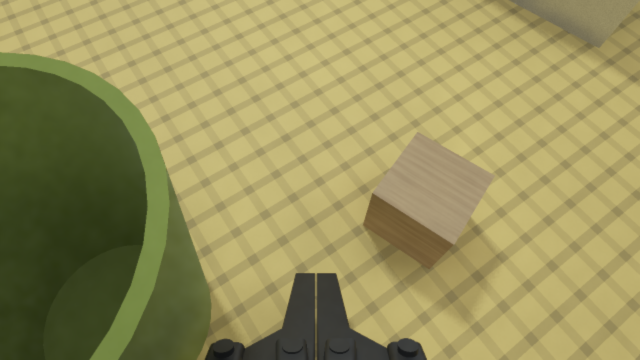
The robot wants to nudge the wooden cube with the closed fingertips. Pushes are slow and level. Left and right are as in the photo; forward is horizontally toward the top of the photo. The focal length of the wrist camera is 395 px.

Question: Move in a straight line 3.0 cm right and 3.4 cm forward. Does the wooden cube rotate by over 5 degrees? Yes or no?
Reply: Yes

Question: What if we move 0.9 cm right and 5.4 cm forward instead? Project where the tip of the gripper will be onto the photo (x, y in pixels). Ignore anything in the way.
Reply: [339, 151]

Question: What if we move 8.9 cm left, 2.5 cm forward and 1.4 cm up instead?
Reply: [31, 205]

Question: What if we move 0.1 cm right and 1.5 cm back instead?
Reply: [317, 346]
